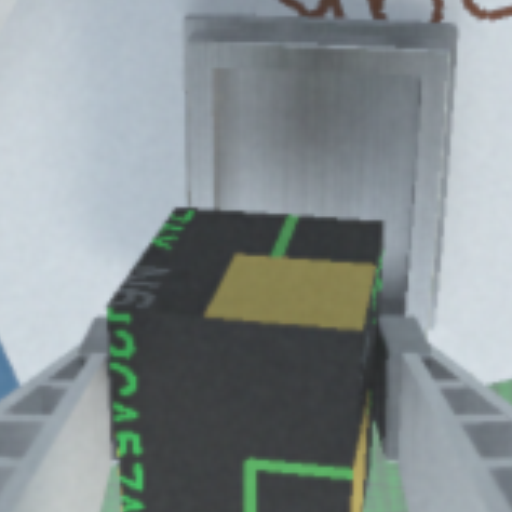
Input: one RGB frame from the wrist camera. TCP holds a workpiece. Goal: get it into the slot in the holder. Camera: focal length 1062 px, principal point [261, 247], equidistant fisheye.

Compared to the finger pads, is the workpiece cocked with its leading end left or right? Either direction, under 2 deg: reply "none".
Right
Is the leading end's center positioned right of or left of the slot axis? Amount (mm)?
Left, 2.4 mm
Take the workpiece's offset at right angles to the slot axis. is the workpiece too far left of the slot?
yes
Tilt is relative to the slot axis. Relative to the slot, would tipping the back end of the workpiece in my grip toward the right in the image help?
Yes
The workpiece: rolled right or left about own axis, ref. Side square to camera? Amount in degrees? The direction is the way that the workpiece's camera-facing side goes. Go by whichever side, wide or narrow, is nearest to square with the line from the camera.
Left, 17 deg
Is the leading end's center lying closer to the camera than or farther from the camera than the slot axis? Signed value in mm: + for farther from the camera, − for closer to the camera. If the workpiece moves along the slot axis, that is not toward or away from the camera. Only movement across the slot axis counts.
5.8
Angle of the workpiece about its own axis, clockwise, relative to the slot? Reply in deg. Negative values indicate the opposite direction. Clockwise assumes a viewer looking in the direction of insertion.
-1
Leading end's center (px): [277, 342]
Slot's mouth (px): [313, 198]
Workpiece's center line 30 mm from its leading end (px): [235, 460]
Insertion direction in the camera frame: [0.09, -0.40, 0.91]
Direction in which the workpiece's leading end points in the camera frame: [0.18, -0.39, 0.90]
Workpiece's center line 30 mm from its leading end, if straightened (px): [258, 463]
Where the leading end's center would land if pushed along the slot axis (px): [296, 226]
